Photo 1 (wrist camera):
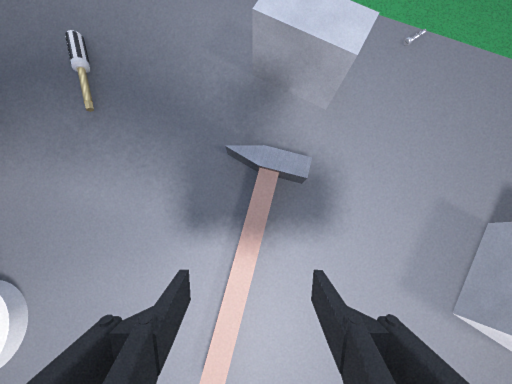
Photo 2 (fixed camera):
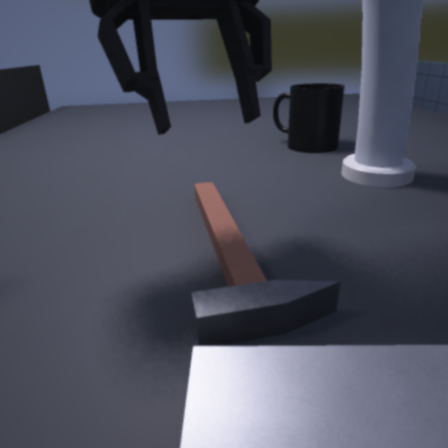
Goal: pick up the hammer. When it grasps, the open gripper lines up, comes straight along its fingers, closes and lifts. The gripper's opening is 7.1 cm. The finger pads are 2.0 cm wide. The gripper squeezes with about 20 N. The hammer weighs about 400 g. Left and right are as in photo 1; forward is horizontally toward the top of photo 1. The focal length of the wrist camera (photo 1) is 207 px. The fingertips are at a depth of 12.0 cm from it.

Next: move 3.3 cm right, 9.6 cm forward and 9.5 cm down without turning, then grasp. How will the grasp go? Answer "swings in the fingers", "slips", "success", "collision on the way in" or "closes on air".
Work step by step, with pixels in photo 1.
Open fingertips: (249, 174) and (311, 175)
Their height above the table: 1.2 cm
Way in: clear.
The fingers overlap it by 1.4 cm from their tips.
Width at the pads: 5.9 cm
Once gripped, the pads press on it about 15° from head-on.
Weight: about 400 g
Center of mass: (270, 175)
The pads can hold that.
Answer: success

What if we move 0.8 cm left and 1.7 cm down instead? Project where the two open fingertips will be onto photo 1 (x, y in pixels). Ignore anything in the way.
(185, 279) and (293, 279)

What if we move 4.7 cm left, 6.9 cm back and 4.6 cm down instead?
(135, 373) and (234, 373)
